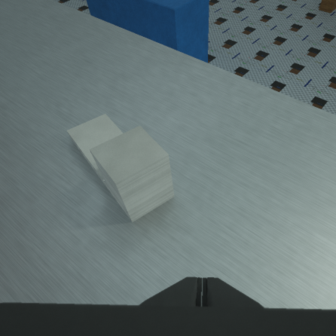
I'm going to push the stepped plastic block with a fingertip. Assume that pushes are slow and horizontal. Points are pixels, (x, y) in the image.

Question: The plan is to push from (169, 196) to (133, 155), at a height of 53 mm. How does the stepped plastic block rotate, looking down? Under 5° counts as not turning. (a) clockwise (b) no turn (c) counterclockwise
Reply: b
